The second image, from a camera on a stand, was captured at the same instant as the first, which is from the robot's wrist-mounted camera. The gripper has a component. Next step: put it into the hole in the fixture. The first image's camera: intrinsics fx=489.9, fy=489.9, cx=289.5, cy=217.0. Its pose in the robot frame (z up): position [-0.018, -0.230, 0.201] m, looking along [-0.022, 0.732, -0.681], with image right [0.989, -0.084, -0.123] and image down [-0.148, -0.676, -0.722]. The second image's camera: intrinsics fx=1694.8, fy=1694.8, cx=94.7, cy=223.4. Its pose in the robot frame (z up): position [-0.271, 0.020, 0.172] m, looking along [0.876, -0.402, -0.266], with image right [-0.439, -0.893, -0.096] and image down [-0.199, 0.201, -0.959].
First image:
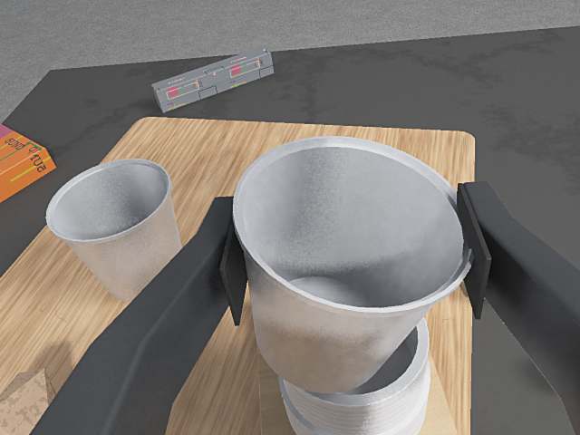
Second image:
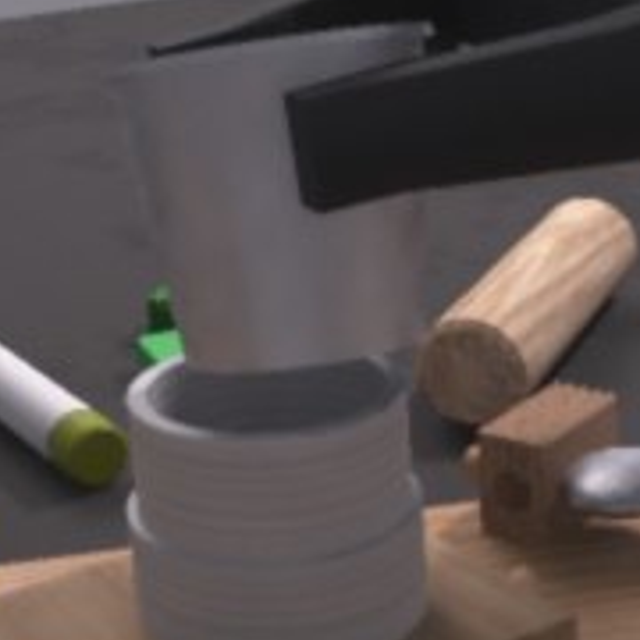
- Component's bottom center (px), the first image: (321, 329)
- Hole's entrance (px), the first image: (349, 332)
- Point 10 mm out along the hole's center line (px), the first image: (348, 315)
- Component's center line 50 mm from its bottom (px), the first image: (350, 226)
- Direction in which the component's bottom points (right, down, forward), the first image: [-0.10, 0.70, 0.71]
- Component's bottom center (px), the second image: (304, 349)
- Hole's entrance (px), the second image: (265, 385)
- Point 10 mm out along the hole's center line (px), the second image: (261, 336)
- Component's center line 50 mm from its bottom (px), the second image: (268, 82)
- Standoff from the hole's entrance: 0.92 cm
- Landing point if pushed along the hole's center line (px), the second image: (307, 395)
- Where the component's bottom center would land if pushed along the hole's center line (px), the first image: (323, 344)
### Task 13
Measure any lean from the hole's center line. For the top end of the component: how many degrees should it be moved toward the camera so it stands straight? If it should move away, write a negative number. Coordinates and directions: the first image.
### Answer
-2.6°
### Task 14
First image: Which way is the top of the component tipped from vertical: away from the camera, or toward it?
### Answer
toward
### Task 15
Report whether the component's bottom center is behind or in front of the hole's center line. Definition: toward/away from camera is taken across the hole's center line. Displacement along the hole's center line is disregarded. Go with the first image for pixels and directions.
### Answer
In front
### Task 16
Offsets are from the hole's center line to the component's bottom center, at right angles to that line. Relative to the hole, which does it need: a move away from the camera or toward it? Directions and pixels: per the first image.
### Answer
away
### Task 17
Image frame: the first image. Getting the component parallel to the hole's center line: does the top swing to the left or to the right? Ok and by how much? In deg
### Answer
Left, 12.9°
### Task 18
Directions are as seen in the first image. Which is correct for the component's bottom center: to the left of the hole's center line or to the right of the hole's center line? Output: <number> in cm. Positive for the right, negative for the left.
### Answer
-0.95
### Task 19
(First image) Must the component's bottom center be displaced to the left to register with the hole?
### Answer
No
